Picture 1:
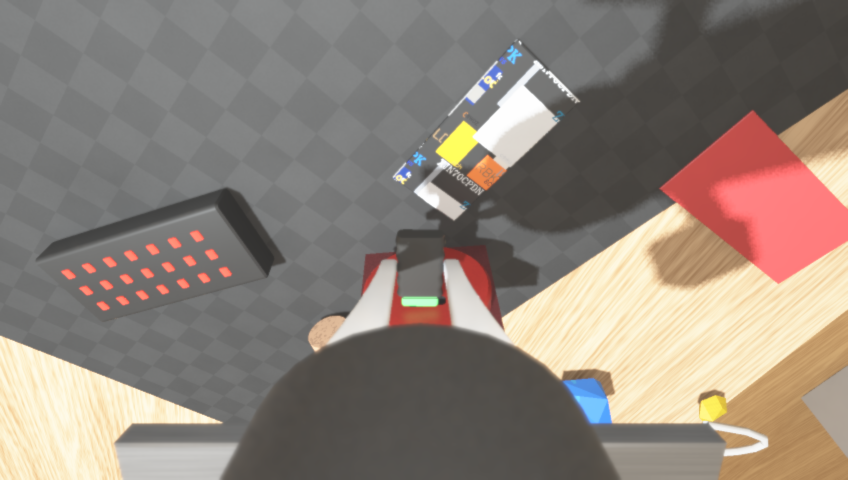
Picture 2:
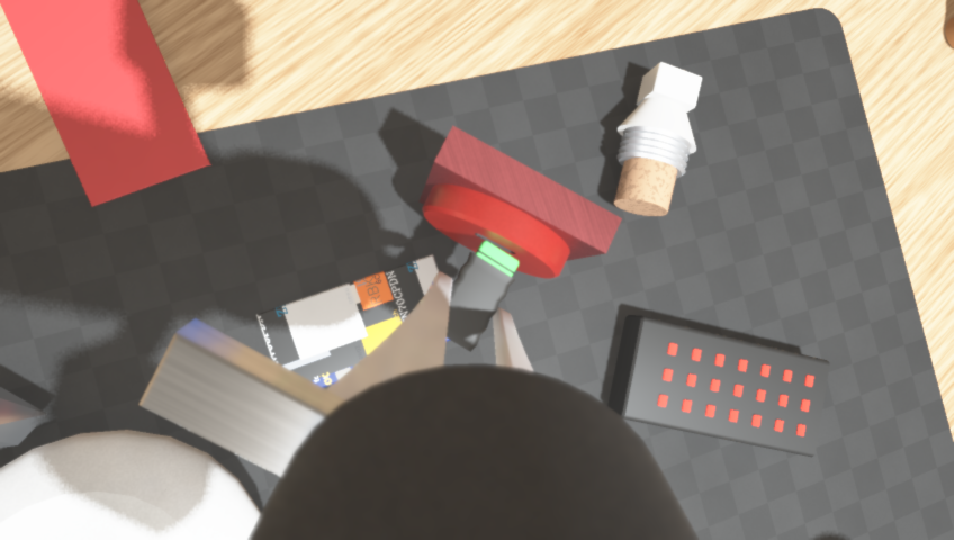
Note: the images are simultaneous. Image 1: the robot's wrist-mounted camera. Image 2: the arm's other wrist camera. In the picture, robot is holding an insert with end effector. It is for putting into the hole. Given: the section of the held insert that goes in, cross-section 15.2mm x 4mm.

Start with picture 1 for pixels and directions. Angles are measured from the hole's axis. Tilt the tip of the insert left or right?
Right
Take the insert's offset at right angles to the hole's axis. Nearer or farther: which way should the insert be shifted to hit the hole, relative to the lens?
Farther
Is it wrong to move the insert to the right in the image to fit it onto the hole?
No
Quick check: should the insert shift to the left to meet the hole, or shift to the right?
It should shift to the right.
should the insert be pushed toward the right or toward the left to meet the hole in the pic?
toward the right
